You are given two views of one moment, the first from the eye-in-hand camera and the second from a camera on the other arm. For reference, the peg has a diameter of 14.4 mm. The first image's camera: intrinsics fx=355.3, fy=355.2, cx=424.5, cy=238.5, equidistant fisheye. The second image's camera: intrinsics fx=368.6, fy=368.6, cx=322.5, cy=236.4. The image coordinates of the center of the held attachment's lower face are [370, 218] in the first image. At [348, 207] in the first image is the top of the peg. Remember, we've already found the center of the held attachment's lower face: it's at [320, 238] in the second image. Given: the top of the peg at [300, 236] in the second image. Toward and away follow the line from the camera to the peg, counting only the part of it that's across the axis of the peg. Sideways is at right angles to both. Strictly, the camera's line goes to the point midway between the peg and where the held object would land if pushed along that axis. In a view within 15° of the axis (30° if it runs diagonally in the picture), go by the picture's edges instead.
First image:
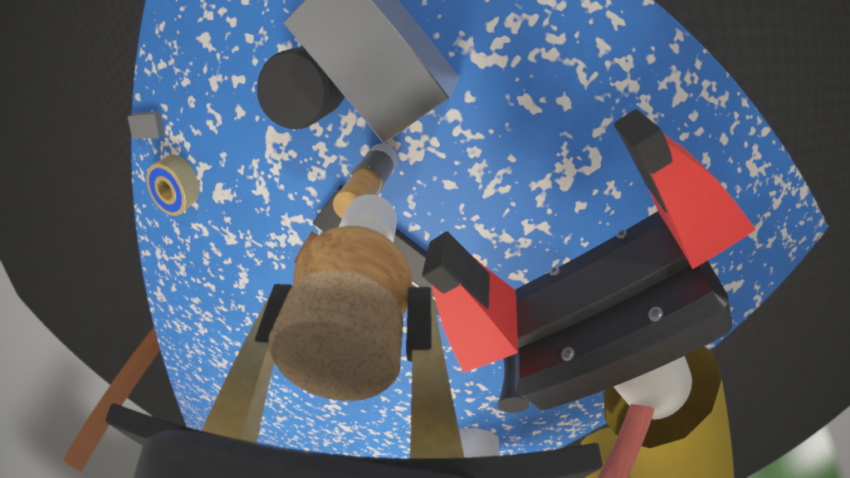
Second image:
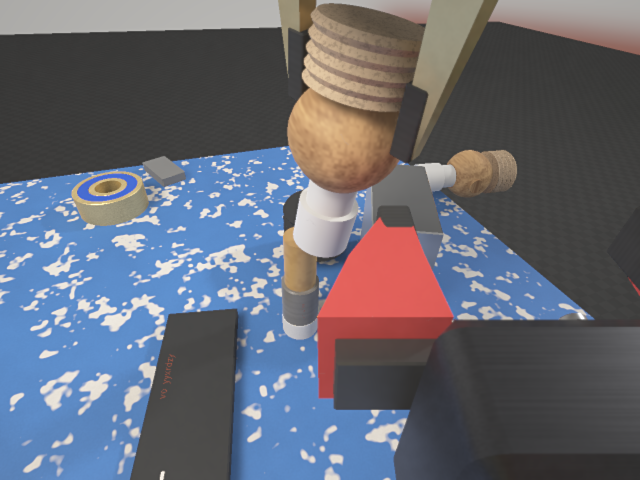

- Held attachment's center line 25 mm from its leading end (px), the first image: [361, 251]
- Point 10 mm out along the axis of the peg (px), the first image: [340, 218]
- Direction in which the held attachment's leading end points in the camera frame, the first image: [0.00, -0.51, 0.86]
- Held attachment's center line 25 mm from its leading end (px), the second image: [333, 185]
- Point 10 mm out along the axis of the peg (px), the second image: [300, 217]
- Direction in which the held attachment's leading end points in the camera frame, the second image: [-0.19, 0.73, 0.66]
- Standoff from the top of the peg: 6.4 mm
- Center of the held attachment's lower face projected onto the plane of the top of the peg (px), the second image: [319, 250]
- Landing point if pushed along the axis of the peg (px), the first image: [375, 210]

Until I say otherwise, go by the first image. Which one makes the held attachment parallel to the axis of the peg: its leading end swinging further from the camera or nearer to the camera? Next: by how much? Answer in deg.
7.6 deg nearer

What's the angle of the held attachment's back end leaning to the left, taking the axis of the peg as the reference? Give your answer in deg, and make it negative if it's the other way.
-5.5

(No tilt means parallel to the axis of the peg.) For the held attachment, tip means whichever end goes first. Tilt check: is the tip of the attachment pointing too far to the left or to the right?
left

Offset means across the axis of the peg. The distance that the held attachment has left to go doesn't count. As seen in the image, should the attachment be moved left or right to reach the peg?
Left

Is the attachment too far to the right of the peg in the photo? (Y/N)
Y
